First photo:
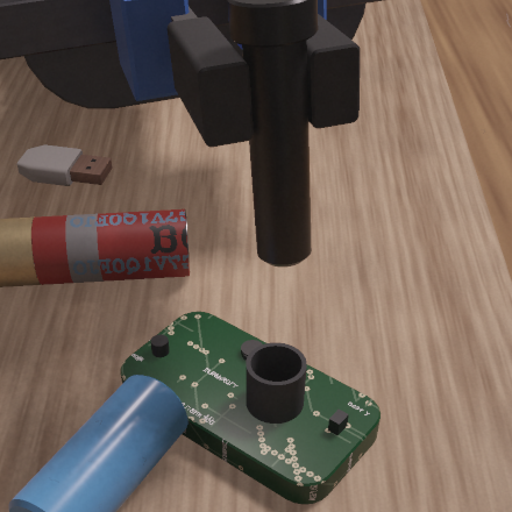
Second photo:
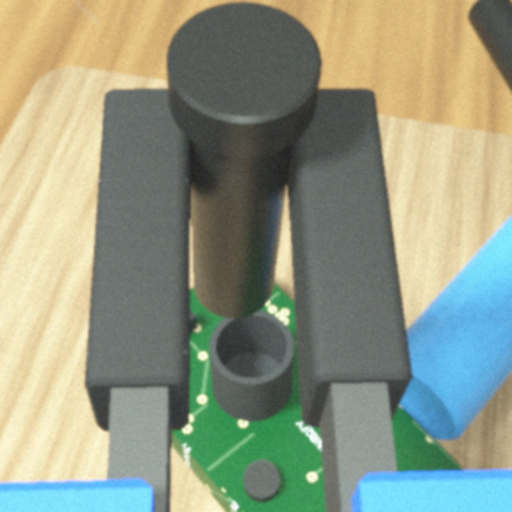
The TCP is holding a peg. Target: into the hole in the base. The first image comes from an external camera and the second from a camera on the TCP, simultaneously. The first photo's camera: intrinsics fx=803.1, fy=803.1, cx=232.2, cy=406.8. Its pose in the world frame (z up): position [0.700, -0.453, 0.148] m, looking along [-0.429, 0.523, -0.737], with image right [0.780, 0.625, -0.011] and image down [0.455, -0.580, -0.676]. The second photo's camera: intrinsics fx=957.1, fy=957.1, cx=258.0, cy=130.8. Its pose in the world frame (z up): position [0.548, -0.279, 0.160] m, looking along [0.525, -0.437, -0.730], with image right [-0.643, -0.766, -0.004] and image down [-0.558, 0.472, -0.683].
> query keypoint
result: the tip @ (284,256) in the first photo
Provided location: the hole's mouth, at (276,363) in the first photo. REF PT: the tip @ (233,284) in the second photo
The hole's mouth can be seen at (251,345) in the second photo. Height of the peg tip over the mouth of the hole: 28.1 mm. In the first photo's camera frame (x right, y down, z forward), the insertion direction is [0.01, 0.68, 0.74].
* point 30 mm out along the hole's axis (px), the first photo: (280,266)
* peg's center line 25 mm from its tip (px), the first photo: (279,150)
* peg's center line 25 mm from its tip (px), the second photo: (237,201)
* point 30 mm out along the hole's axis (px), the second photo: (249,246)
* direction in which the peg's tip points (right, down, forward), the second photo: [-0.04, 0.57, 0.82]
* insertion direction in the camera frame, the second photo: [0.00, 0.68, 0.73]
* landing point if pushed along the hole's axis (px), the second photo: (237,375)
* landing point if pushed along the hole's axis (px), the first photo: (280,346)
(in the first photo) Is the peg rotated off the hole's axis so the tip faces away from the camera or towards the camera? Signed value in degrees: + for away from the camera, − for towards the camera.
-7
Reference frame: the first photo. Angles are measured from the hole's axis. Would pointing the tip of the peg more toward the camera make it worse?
Yes
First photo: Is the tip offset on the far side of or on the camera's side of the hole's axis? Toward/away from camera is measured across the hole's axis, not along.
far side
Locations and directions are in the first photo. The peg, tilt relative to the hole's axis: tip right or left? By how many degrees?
5 degrees right
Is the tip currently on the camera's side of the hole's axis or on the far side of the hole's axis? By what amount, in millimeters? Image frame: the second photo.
5.8 mm to the camera's side
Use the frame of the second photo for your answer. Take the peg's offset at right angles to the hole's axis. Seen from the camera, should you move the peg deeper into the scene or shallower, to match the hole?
Deeper
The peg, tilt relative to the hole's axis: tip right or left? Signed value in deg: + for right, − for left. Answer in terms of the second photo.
-2
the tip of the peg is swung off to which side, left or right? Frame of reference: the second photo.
left
